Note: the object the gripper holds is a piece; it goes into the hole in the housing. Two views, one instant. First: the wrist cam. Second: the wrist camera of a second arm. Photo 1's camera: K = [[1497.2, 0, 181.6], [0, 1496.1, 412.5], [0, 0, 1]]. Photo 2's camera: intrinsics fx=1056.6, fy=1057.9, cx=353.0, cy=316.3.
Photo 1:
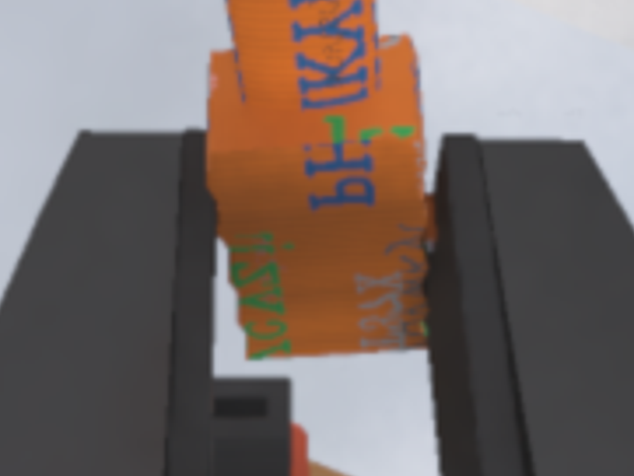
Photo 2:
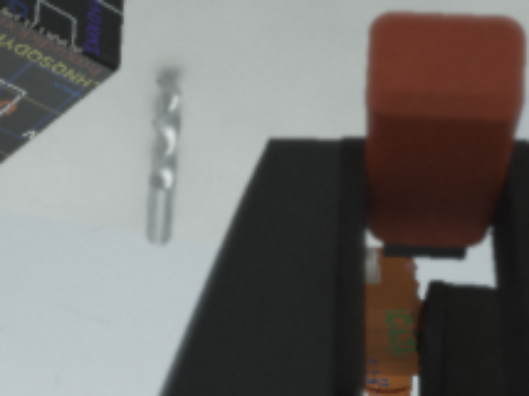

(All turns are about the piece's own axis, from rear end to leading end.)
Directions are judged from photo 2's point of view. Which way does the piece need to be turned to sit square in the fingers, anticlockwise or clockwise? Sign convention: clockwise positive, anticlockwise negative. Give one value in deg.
-1
